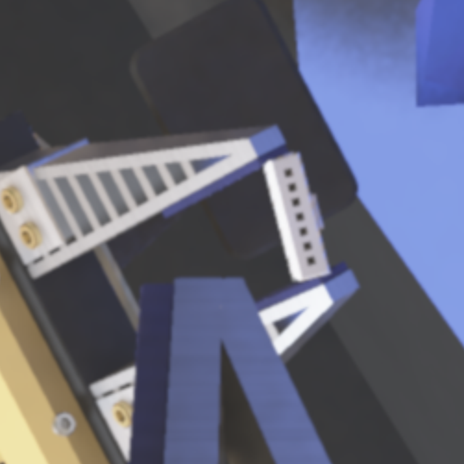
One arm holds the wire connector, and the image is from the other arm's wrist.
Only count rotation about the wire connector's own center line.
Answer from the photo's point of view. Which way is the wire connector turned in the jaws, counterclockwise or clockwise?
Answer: clockwise
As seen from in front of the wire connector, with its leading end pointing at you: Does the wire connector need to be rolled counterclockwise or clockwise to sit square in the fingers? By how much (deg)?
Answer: counterclockwise, 13°
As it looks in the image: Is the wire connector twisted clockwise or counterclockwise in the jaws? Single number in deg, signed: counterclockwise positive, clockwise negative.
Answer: -13
